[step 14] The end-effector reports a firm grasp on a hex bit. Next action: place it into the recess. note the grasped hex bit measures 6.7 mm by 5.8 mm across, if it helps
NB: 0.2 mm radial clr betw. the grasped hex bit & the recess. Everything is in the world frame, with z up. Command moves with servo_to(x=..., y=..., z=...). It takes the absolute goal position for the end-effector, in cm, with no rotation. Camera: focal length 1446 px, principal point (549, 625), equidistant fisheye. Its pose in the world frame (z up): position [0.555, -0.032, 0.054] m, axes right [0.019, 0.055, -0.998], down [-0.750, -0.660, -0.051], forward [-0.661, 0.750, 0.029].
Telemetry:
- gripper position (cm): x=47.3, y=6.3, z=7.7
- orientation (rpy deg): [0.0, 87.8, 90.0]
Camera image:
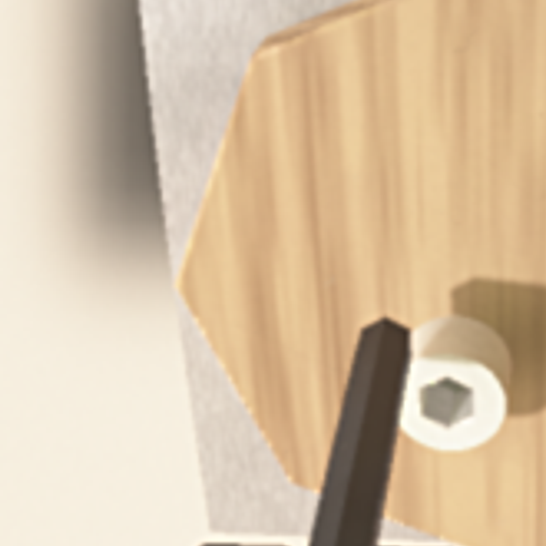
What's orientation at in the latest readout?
[0.0, 87.8, 90.0]
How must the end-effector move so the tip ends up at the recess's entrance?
servo_to(x=46.3, y=6.5, z=7.0)
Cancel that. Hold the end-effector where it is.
servo_to(x=47.3, y=6.3, z=7.7)
